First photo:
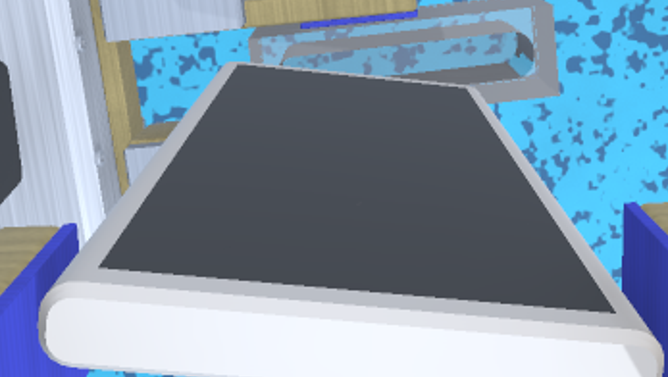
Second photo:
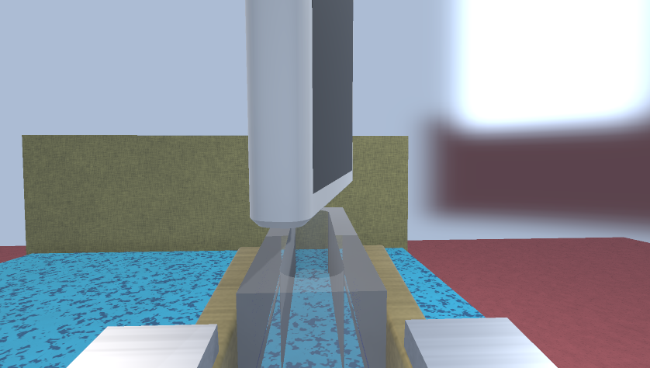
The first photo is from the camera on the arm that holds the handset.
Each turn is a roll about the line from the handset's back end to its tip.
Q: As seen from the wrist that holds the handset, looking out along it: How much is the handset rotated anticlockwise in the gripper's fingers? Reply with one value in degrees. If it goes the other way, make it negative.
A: -7.9
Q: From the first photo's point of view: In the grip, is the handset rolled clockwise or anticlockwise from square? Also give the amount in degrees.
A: 7.9° clockwise
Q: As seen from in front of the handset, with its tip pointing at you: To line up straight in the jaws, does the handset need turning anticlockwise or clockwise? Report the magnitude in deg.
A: 7.9° clockwise
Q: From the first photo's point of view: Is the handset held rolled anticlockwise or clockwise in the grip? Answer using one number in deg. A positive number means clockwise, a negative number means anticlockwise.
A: +7.9
